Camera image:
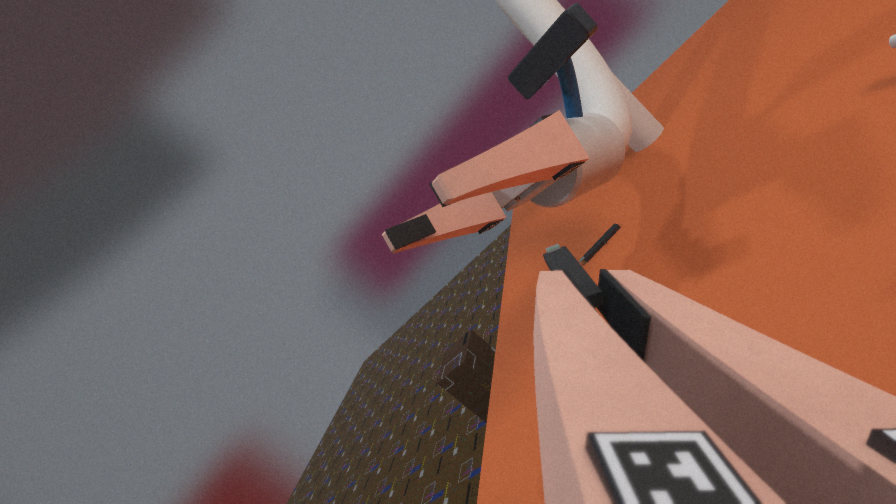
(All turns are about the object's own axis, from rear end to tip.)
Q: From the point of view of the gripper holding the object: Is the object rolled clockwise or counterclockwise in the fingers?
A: counterclockwise
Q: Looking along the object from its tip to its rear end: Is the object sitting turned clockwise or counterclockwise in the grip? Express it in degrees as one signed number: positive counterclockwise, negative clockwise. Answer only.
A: -22
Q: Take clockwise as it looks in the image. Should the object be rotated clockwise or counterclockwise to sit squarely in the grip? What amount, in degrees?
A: clockwise, 22°
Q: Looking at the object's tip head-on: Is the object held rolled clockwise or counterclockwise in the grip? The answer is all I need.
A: clockwise
